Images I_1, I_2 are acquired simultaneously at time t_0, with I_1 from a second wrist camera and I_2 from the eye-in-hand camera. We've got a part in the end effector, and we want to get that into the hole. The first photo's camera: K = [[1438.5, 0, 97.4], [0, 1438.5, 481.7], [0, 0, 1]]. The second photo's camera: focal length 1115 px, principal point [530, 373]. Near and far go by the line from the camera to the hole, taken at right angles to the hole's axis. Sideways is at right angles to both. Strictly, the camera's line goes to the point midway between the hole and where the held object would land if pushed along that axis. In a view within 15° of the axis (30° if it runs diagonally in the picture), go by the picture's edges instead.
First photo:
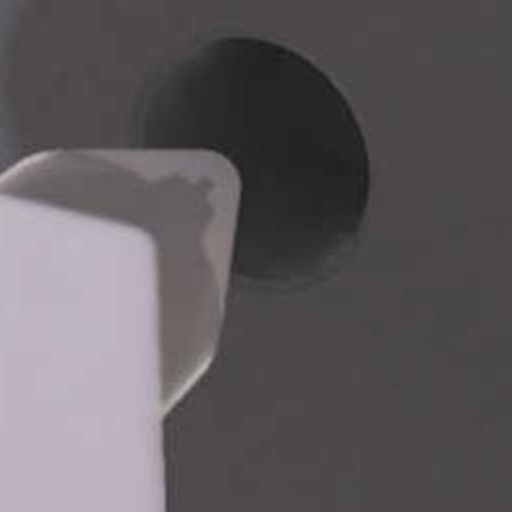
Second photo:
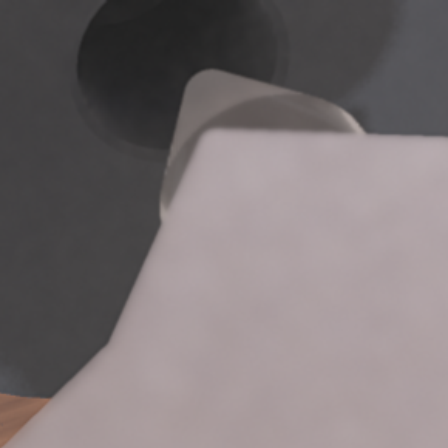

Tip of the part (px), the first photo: [211, 180]
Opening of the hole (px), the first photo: [246, 168]
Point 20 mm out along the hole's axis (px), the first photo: [132, 254]
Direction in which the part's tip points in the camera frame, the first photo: [0.51, -0.55, 0.66]
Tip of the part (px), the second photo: [210, 92]
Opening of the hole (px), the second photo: [184, 68]
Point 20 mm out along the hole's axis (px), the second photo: [252, 171]
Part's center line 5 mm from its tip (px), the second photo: [224, 116]
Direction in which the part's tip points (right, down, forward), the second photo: [-0.48, -0.65, 0.59]
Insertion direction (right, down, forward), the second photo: [-0.51, -0.67, 0.54]
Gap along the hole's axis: 5.1 mm
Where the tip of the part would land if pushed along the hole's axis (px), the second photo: [193, 68]
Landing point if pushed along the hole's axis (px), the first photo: [238, 160]

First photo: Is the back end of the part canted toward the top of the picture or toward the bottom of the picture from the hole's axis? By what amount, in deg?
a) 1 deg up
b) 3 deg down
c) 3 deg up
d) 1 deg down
b

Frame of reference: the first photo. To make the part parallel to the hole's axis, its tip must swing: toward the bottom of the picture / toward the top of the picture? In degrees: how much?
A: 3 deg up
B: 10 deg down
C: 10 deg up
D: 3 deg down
D

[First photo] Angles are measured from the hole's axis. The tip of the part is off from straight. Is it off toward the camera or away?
toward
